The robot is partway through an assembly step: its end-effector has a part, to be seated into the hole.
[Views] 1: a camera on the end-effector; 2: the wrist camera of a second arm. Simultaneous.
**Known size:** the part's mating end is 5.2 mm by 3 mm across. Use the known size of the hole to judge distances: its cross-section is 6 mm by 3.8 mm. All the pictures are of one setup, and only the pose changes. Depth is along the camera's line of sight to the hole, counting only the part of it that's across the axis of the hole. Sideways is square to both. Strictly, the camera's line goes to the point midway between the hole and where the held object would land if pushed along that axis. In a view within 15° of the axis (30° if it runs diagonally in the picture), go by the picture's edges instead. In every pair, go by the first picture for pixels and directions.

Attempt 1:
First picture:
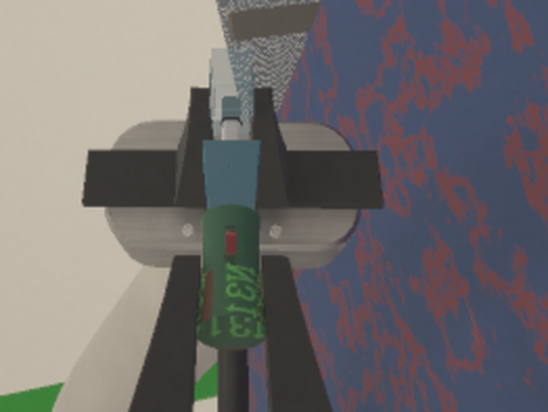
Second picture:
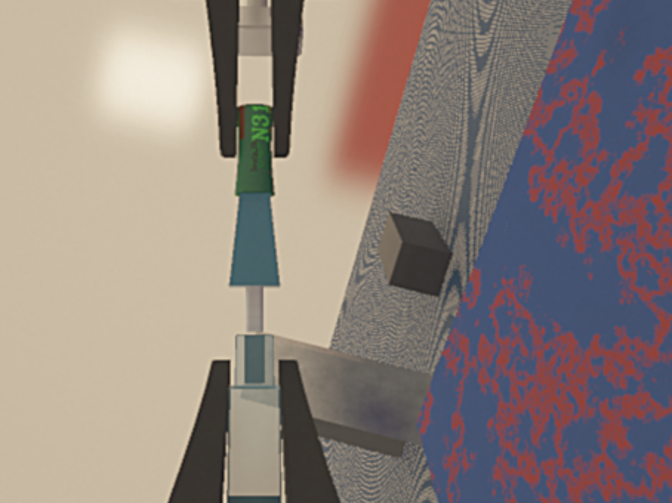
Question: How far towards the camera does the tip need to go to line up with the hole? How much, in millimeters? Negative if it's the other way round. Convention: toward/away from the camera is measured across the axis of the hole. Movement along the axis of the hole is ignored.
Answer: 0.0
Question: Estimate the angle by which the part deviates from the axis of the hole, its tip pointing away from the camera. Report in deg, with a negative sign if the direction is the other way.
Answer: 0

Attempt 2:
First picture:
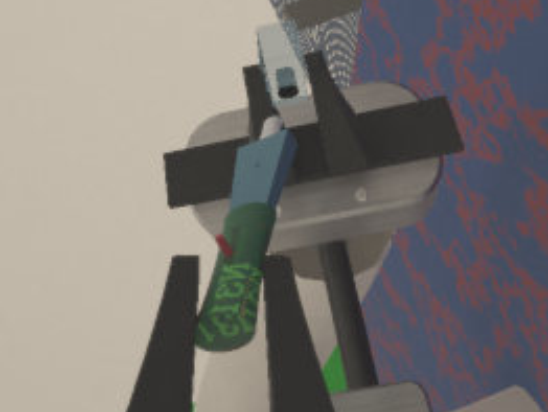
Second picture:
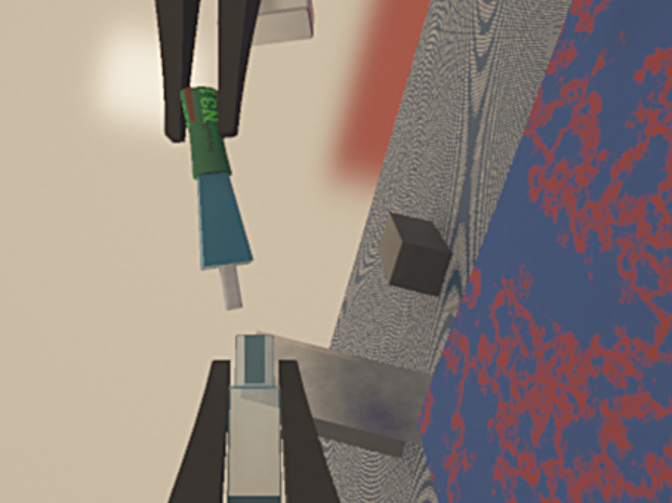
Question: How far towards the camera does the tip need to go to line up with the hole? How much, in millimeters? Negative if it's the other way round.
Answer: 5.0
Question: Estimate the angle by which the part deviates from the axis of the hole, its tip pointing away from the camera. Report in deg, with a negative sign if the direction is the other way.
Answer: 0

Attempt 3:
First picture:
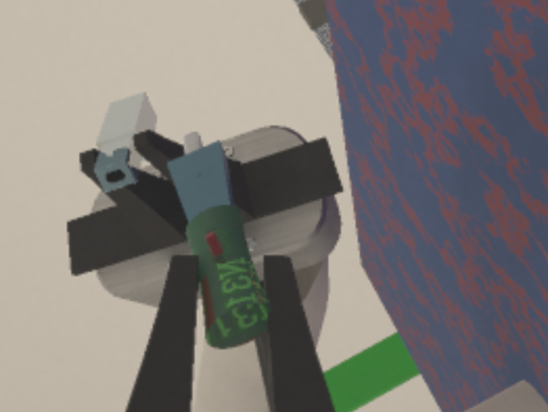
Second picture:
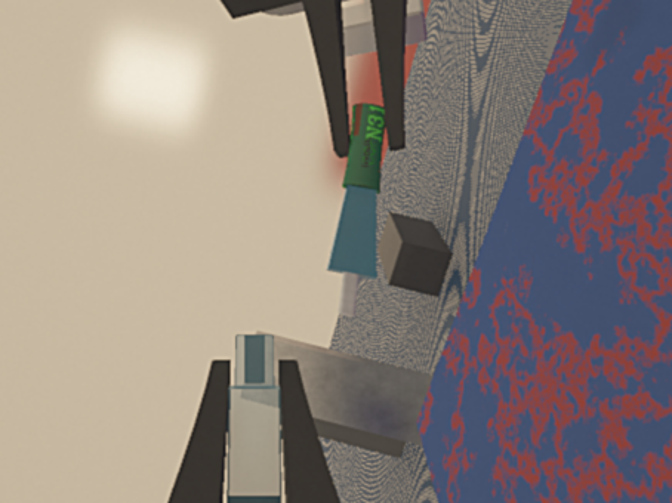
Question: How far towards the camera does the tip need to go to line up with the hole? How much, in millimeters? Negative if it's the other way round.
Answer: -21.9
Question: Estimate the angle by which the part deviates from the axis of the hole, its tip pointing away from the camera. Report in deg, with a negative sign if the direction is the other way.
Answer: 6

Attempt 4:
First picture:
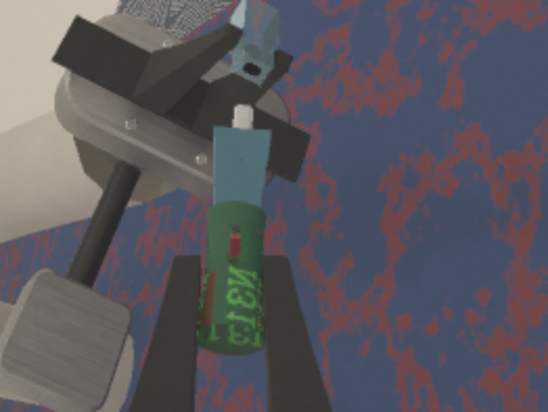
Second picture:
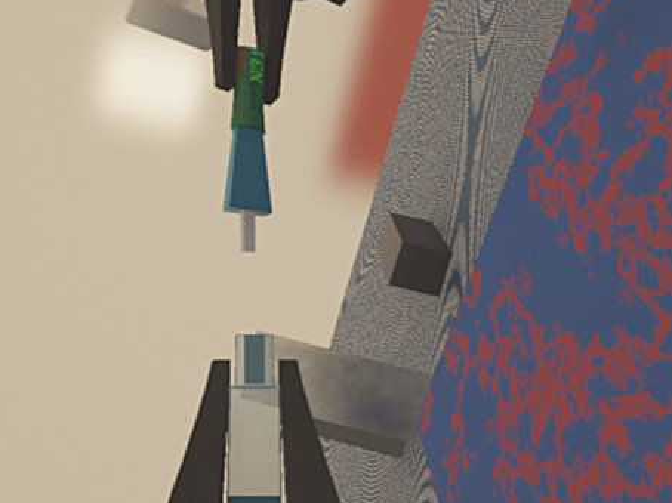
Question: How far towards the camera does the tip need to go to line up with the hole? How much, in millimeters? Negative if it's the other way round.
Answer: -1.3
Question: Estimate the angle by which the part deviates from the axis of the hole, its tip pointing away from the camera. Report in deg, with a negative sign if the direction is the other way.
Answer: 0

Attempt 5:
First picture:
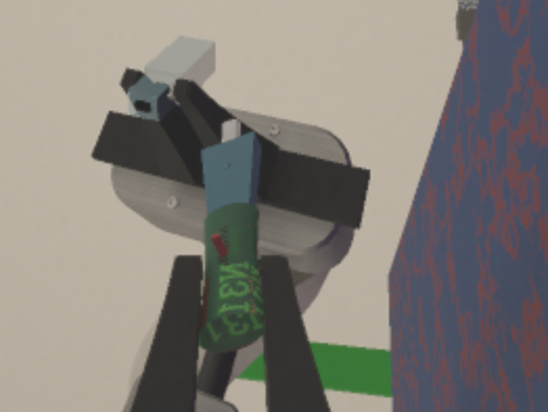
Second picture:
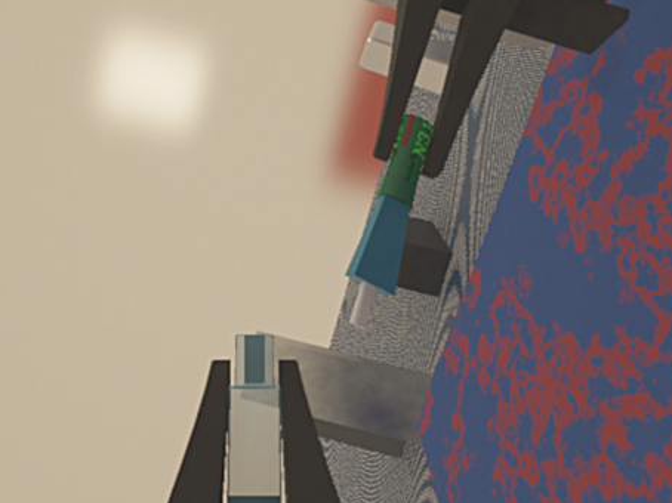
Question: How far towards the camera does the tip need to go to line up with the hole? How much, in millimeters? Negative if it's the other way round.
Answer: -20.1
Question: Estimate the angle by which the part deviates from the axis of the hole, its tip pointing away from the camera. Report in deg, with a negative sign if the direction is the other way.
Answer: 15
